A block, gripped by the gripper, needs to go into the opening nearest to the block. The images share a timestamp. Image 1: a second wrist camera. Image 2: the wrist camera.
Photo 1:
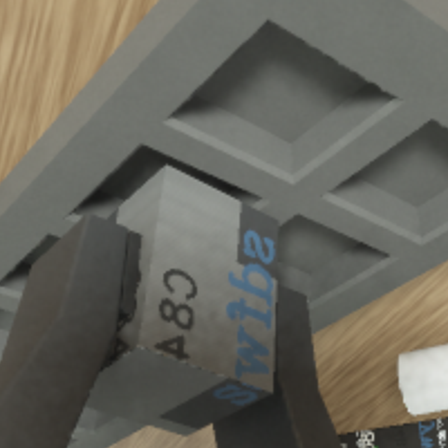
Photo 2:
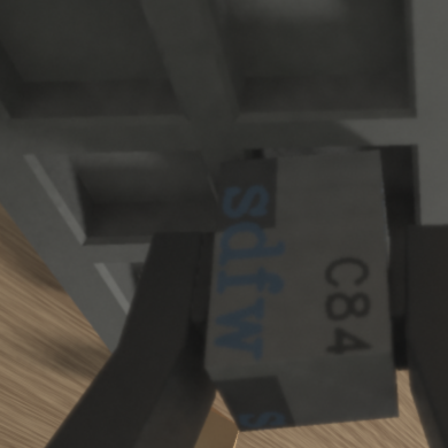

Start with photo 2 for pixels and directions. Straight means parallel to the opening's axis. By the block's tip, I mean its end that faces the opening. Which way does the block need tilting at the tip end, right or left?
Right

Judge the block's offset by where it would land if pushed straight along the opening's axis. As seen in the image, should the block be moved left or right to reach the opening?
Right

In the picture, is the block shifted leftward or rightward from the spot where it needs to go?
It's shifted leftward.
